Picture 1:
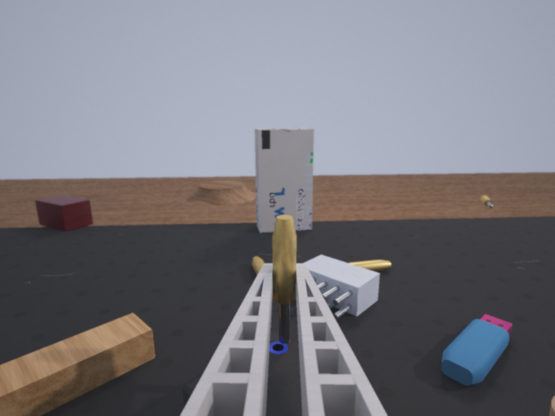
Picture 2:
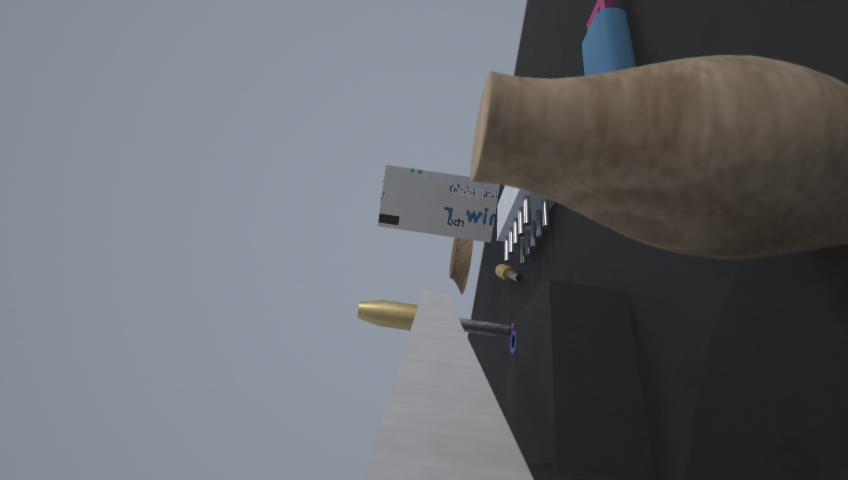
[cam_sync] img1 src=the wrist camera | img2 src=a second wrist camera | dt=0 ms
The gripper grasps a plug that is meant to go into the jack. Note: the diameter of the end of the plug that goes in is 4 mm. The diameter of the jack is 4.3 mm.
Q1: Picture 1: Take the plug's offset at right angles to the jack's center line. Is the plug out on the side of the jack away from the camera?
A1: Yes

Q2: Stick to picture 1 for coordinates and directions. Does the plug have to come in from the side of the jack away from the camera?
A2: Yes

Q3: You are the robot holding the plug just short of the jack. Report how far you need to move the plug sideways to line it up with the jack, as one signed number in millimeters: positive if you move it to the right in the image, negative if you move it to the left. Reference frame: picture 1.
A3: -2 mm

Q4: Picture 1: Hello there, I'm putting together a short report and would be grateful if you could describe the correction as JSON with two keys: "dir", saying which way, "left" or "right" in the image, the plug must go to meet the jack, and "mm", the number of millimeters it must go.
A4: {"dir": "left", "mm": 2}
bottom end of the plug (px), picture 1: x=284, y=341
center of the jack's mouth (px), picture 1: x=278, y=347
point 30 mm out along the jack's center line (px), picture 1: x=277, y=272
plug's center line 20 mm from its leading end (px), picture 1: x=284, y=292
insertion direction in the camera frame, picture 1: [0.00, 0.97, 0.25]
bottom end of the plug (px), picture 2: x=509, y=331
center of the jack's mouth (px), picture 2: x=513, y=341
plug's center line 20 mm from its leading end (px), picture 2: x=447, y=322
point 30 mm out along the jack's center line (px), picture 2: x=418, y=327
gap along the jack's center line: 1 mm
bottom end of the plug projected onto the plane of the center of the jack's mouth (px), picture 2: x=513, y=332
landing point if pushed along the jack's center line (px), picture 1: x=284, y=344
